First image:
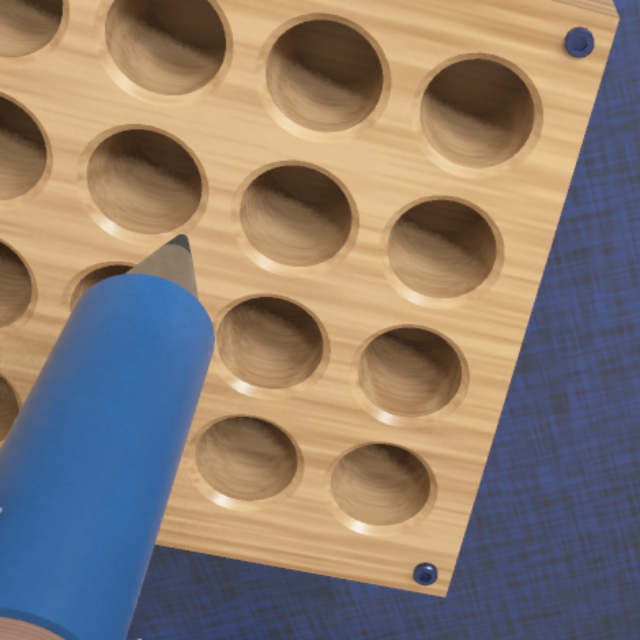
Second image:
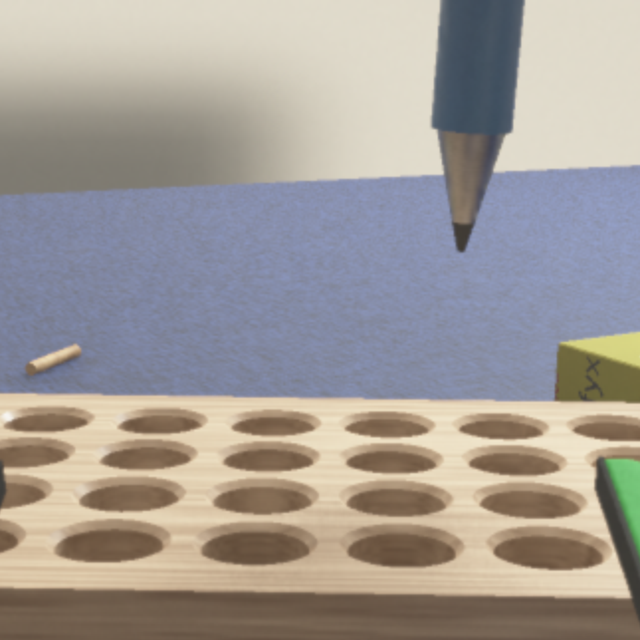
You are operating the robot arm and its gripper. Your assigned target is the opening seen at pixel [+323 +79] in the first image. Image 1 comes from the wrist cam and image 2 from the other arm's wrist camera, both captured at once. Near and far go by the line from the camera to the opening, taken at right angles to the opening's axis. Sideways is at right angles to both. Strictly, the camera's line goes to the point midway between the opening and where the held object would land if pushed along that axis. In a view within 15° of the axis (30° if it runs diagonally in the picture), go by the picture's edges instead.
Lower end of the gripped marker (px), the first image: [182, 239]
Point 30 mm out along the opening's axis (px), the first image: [299, 140]
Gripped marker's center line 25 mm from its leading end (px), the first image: [144, 331]
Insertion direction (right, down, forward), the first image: [-0.04, -0.43, 0.90]
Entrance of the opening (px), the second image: [501, 426]
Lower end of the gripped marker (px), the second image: [460, 251]
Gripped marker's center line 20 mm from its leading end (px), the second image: [468, 157]
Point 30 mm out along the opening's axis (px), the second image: [507, 299]
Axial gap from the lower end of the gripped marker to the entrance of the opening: 43.0 mm
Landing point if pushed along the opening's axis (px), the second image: [452, 441]
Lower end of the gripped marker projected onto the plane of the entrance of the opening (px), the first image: [237, 135]
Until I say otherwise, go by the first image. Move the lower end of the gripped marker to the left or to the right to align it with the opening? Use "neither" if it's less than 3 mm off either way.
Right
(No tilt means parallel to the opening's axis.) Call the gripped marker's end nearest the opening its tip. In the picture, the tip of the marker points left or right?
left
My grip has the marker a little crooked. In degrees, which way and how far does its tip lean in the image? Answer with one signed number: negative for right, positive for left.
3°
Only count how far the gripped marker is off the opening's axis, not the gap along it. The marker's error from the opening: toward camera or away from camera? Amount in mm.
Away from camera, 16.0 mm.
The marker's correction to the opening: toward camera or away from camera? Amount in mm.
Toward camera, 16.0 mm.
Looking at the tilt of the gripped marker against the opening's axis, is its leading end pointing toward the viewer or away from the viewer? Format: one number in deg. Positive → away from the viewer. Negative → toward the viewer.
-1
